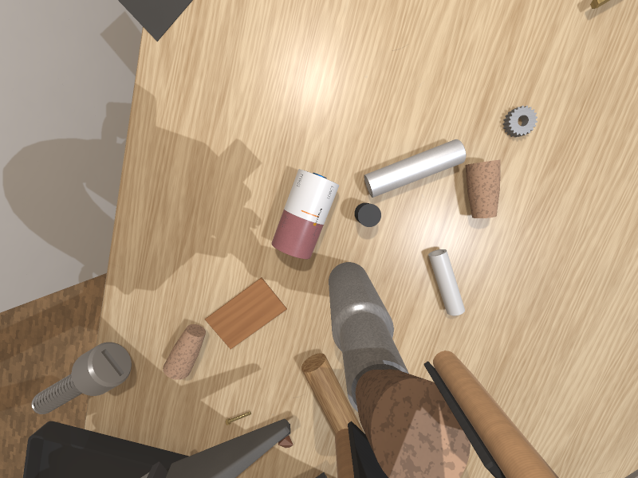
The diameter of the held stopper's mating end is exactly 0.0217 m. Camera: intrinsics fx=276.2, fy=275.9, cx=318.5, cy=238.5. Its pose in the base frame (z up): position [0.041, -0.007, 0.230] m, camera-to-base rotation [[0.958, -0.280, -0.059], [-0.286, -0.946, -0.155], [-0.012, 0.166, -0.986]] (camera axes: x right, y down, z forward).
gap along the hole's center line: 4.0 mm
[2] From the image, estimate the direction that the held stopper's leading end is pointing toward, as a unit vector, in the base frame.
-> [-0.18, -0.43, -0.88]
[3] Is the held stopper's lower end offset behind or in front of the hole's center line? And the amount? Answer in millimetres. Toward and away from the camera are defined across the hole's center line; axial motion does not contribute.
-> in front, 2.2 mm
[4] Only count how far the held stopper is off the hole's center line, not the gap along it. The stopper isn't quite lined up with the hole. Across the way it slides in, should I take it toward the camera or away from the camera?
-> away
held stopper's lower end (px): [377, 393]
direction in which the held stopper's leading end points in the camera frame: [-0.04, 0.31, 0.95]
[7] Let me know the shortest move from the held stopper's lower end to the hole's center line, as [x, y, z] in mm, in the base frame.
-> [1.4, -2.2, 0.0]
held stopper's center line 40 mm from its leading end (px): [417, 431]
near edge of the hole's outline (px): [373, 364]
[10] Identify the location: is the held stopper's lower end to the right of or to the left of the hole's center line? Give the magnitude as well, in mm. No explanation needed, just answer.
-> left, 1.4 mm
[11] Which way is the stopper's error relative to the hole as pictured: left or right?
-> Left
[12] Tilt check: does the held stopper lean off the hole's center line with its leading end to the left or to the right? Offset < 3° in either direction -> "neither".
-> left
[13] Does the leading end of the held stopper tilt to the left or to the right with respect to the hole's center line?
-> left
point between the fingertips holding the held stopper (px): [403, 409]
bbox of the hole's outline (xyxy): [351, 364, 409, 415]
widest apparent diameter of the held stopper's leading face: 50 px
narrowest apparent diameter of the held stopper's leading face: 43 px
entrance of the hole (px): [380, 390]
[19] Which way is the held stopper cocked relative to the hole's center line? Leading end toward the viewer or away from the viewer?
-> away
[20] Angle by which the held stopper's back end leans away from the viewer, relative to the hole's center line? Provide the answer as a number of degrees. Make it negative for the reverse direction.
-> -26
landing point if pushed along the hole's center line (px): [375, 386]
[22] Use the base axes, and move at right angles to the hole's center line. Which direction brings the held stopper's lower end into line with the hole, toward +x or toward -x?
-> +x
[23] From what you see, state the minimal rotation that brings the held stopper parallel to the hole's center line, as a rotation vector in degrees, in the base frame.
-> [26, -11, 0]
